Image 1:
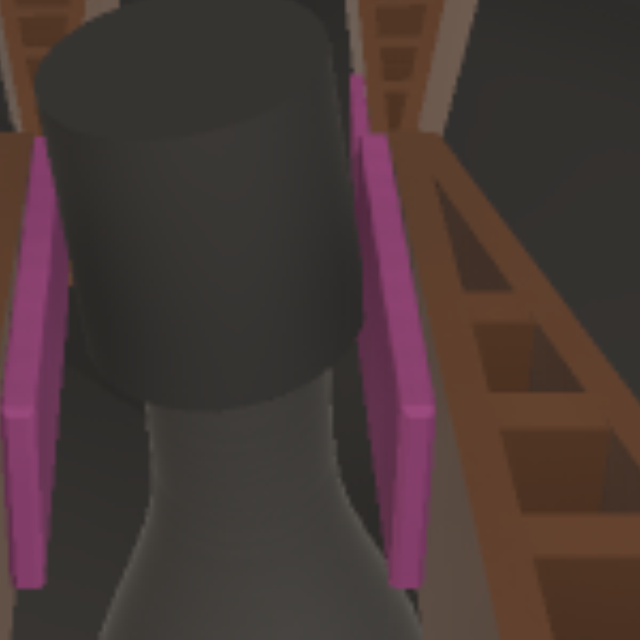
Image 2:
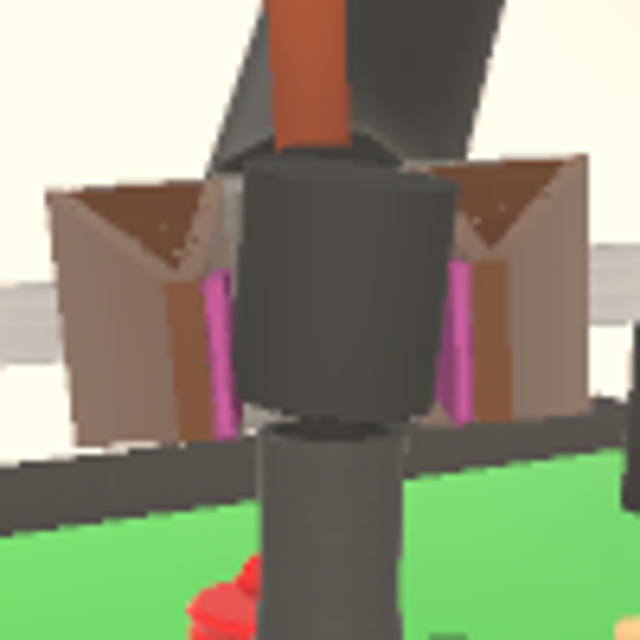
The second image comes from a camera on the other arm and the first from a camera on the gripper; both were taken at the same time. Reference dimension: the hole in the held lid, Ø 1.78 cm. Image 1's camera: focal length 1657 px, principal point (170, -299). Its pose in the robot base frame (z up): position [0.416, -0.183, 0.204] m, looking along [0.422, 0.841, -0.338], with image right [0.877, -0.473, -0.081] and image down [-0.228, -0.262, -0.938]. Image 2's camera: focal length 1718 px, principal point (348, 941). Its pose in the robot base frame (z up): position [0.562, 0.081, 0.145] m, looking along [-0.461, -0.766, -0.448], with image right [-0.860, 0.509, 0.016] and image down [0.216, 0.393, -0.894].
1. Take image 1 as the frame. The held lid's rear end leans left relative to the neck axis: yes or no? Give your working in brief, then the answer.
Bottom at (226, 314)
20 mm back along its center line: (186, 90)
If it were straight, that would be at (207, 97)
The difference has a component of 20.6 px left
At about 13.27 px/mm, that's 20.6 / 13.27 = 1.6 mm
Its rear end leans asin(1.6 / 20) = 5° that way, so its bottom points right
Answer: Yes
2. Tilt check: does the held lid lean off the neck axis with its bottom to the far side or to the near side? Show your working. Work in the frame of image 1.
Bottom at (226, 314)
20 mm back along its center line: (186, 90)
If it were straight, that would be at (207, 97)
The difference has a component of 9.7 px to the far side
At about 7.46 px/mm, that's 9.7 / 7.46 = 1.3 mm
Its rear end leans asin(1.3 / 20) = 4° that way, so its bottom points to the near side
Answer: Near side
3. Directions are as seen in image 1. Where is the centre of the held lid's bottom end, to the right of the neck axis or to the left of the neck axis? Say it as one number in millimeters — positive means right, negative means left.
-0.4
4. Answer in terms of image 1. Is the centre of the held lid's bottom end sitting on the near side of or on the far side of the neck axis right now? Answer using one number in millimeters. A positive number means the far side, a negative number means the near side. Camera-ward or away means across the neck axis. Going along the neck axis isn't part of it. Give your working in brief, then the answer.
Image 1: bottom at (226, 314), neck at (228, 283)
Image 2: bottom at (331, 398), neck at (331, 429)
Let g be the gap along the axis, d the offset away from image 1's camera, and s the offset to the right in image 1
s ≈ -0.4 mm
In image 1 it looks -2.3 mm out along the axis: 0.78 g + 0.63 d = -2.3
In image 2 it looks 3.3 mm out along the axis: 0.98 g - 0.17 d - 0.01 s = 3.3
Solving: g = 2.2 mm, d = -6.4 mm
Answer: -6.4
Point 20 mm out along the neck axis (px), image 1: (210, 75)
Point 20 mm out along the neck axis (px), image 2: (333, 228)
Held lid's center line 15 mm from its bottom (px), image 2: (344, 253)
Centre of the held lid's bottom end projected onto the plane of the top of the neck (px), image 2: (331, 419)
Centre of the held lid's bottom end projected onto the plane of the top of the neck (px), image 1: (228, 337)
